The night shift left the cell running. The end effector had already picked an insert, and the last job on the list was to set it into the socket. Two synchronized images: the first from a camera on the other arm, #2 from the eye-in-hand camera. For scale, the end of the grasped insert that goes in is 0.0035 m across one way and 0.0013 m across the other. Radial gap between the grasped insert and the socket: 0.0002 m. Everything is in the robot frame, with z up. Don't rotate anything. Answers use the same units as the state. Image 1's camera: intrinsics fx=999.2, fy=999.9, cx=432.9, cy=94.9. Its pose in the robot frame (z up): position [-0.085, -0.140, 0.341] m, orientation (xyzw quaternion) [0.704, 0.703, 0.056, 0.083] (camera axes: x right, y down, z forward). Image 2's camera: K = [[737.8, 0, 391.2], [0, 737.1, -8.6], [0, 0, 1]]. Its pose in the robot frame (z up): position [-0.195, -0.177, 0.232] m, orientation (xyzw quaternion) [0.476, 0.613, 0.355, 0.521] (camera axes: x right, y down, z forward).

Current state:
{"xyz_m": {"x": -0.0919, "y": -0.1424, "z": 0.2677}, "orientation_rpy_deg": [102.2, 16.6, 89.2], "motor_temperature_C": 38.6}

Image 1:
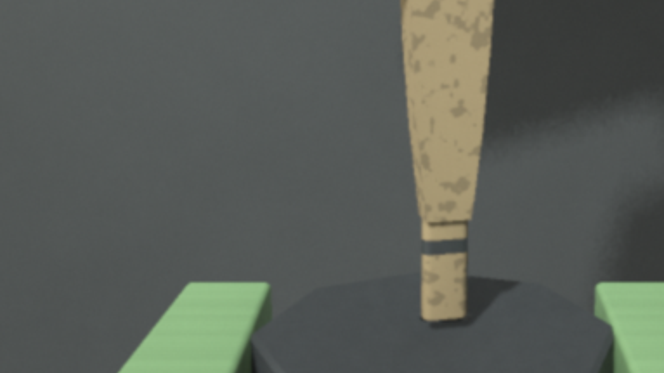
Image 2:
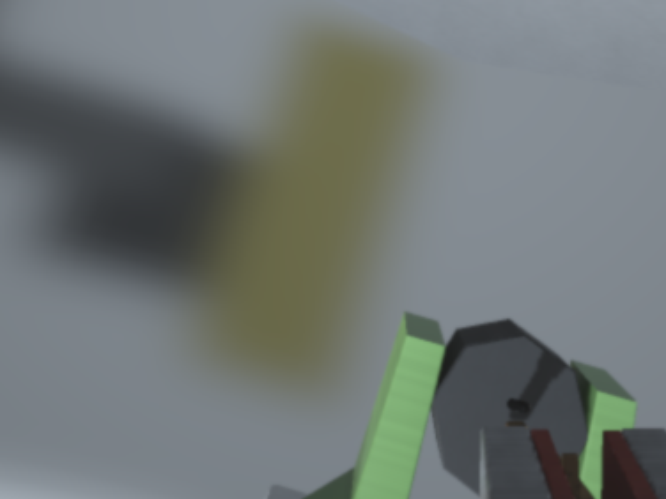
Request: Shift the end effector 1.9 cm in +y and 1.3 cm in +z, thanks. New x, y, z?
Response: {"x": -0.0919, "y": -0.1234, "z": 0.2807}

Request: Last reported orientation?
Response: [102.2, 16.6, 89.2]

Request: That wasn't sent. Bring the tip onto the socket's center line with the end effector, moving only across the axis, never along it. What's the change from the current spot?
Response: {"x": 0.0001, "y": 0.0000, "z": -0.0029}
